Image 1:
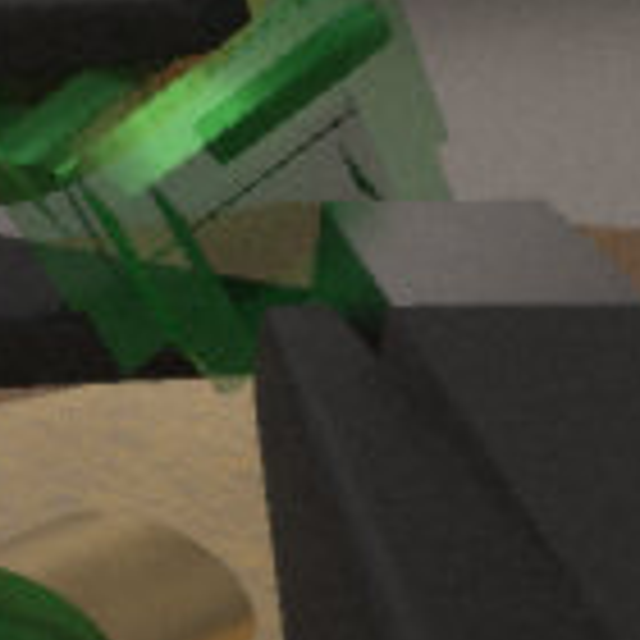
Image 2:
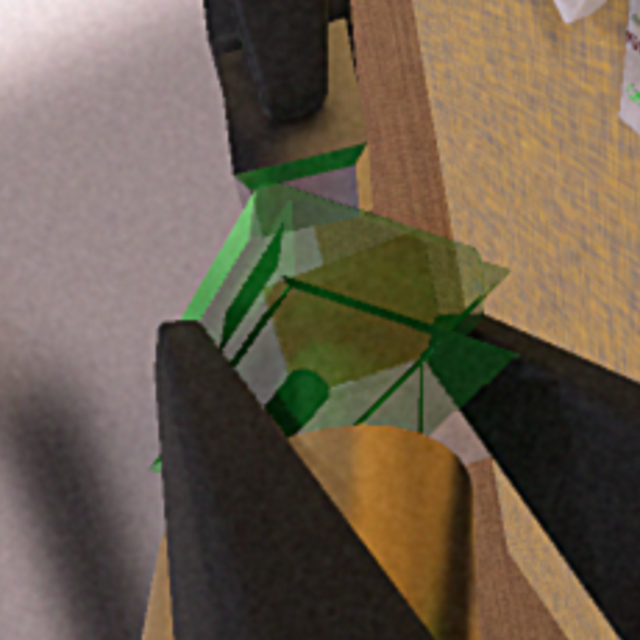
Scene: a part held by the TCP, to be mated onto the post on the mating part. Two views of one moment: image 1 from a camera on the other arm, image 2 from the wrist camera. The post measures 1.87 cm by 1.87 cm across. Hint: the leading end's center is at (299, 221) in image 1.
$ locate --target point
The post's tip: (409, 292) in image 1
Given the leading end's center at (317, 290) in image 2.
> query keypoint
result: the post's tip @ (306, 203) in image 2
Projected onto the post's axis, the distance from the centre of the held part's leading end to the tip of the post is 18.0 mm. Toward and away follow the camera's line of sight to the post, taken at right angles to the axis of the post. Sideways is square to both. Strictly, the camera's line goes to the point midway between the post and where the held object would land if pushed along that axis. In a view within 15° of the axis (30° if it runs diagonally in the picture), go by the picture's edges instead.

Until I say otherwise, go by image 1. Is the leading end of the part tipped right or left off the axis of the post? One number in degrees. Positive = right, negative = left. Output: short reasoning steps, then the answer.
Leading end at (299, 221)
30 mm back along its center line: (155, 100)
If it were straight, that would be at (243, 130)
The difference has a component of 95.2 px left
At about 8.74 px/mm, that's 95.2 / 8.74 = 10.9 mm
Its tail end leans asin(10.9 / 30) = 21° that way, so its leading end points right
Final answer: 21
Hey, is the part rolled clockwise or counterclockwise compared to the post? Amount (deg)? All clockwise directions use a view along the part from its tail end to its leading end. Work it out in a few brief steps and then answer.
Across its leading end, its midline runs from (173, 314) to (429, 126)
Matched to the post, that would run from (162, 247) to (430, 197)
So it's rolled about 32° clockwise
Final answer: 32 degrees clockwise
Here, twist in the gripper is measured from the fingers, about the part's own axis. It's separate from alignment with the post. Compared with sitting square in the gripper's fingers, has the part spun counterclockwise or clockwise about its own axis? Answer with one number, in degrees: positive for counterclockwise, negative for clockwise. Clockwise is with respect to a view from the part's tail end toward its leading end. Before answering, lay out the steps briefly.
Across its leading end, its midline runs from (173, 314) to (429, 126)
Square in the fingers, that would run from (164, 290) to (434, 152)
So it's rolled about 13° clockwise
Final answer: -13
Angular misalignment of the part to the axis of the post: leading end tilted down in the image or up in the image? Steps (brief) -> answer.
Leading end at (299, 221)
30 mm back along its center line: (155, 100)
If it were straight, that would be at (243, 130)
The difference has a component of 34.9 px up in the image
At about 8.59 px/mm, that's 34.9 / 8.59 = 4.1 mm
Its tail end leans asin(4.1 / 30) = 8° that way, so its leading end points down in the image
Final answer: down
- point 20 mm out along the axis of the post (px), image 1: (354, 215)
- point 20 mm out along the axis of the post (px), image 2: (324, 320)
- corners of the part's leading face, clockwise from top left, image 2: (262, 175), (489, 250), (363, 386), (176, 324)
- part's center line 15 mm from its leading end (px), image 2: (310, 368)
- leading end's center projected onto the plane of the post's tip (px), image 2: (301, 183)
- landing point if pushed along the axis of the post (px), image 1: (343, 291)
